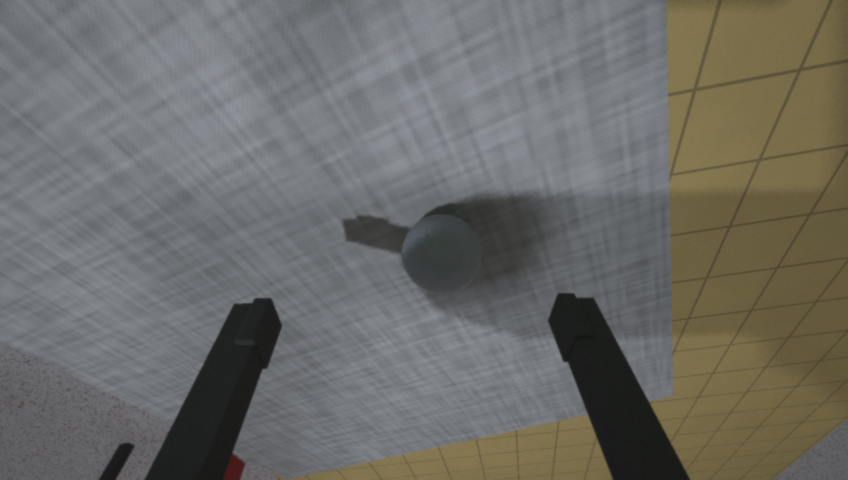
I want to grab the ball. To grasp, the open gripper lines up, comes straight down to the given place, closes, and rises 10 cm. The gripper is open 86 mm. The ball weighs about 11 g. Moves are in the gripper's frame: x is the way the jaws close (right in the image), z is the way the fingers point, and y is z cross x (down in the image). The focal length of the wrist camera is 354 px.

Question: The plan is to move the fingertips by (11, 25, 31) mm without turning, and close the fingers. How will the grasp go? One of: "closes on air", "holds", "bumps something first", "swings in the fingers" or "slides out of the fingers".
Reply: slides out of the fingers
